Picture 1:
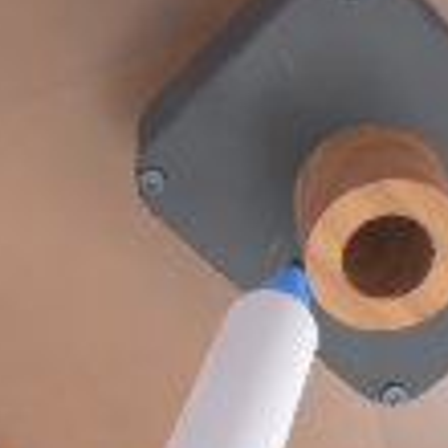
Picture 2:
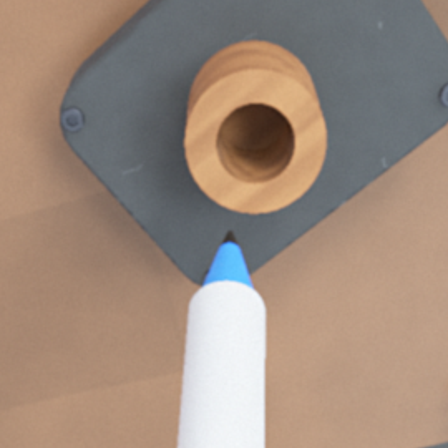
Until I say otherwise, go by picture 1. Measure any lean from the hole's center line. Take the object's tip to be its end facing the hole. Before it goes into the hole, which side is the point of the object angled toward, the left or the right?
It's angled toward the right.
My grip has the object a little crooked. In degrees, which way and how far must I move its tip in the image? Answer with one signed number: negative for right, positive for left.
14°
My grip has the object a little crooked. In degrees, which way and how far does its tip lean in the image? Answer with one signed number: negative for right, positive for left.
-14°
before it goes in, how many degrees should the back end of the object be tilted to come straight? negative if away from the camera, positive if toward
-4°
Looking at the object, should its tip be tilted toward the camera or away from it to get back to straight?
toward
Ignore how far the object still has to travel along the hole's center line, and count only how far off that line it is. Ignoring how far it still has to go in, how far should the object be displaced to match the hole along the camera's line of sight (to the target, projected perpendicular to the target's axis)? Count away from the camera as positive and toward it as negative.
+7.9 mm
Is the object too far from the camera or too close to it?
Too close to the camera, by 7.9 mm.
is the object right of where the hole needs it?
no
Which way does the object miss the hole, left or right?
left
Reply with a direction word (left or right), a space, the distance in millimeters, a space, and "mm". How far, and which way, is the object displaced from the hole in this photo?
left 15.1 mm
